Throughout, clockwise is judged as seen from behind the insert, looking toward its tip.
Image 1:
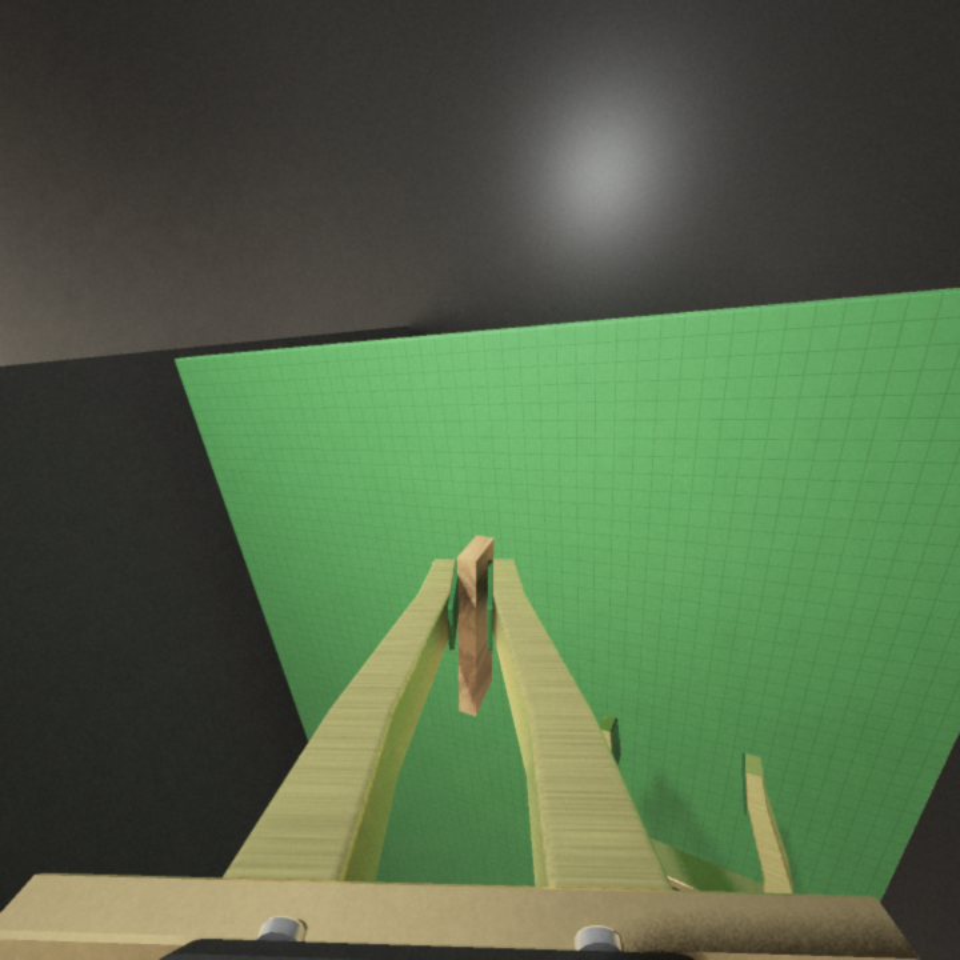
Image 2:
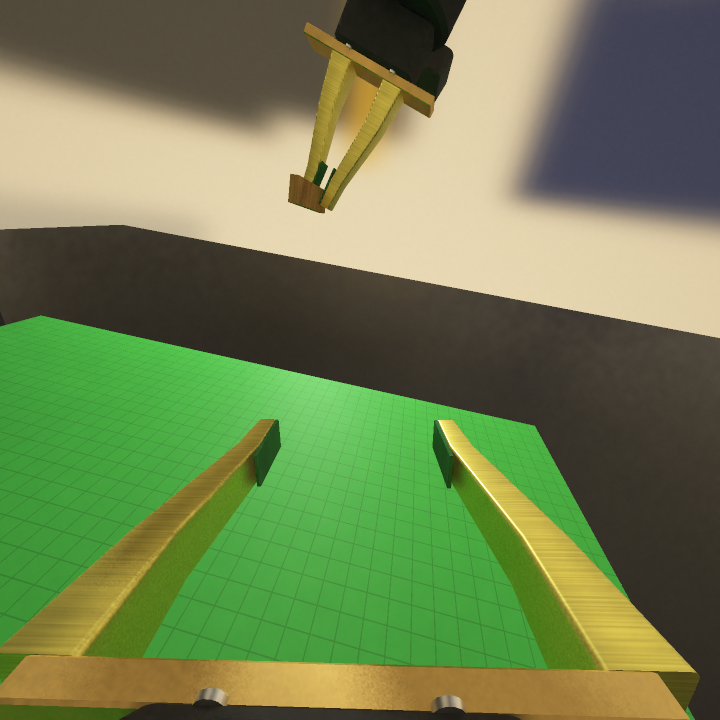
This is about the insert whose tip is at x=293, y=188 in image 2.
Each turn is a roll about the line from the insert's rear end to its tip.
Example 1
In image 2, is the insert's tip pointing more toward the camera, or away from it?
Toward
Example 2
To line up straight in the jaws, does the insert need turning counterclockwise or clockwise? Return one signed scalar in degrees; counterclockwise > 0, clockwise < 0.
19
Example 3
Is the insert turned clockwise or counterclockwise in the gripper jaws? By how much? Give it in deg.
19° clockwise
